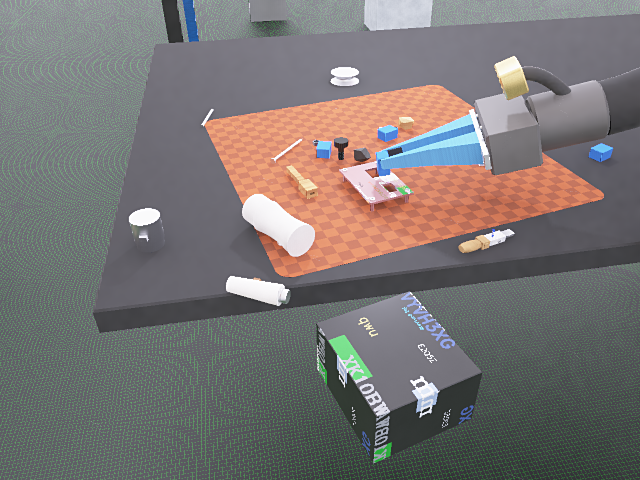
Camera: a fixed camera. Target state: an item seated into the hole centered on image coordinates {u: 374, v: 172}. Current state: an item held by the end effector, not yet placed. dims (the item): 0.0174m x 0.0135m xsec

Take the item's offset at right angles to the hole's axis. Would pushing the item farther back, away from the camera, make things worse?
No
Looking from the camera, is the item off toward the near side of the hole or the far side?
Near side
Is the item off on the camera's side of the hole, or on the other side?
the camera's side
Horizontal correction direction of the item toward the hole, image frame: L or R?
L
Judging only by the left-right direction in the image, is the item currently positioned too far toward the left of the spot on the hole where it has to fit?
No
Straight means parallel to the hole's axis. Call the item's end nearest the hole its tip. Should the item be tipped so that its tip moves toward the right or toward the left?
Its tip should move toward the left.
